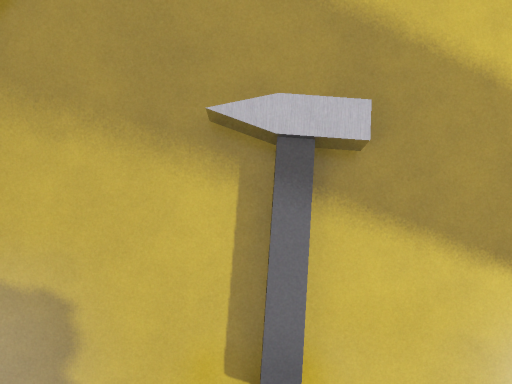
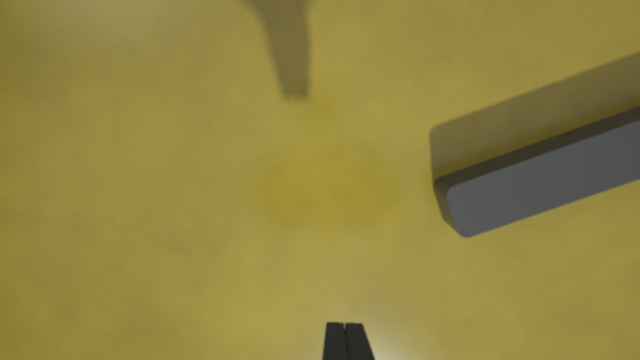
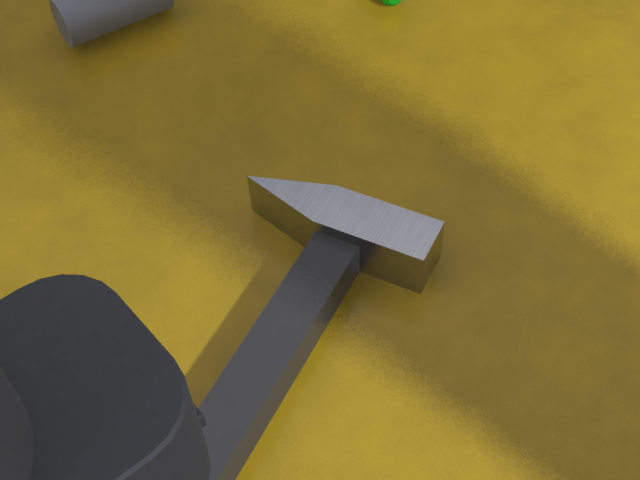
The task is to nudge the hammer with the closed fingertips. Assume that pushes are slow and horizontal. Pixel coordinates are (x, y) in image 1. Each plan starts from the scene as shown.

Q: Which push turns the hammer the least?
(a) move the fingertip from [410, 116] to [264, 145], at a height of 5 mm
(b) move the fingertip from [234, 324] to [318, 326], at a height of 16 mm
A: (a)

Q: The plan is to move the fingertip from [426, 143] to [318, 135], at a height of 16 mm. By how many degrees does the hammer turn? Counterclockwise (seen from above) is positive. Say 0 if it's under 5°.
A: 0

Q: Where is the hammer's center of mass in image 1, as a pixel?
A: [300, 133]

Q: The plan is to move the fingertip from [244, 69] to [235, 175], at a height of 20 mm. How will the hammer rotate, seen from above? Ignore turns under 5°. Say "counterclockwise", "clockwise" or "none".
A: counterclockwise

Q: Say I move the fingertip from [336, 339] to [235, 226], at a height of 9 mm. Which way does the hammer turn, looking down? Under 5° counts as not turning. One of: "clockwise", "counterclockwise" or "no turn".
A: clockwise

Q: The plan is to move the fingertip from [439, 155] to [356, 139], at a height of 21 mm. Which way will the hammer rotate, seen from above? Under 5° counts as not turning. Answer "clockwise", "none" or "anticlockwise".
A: none

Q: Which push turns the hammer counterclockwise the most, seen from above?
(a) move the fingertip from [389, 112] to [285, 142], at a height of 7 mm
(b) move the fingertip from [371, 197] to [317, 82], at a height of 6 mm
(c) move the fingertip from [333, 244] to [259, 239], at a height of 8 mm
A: (b)
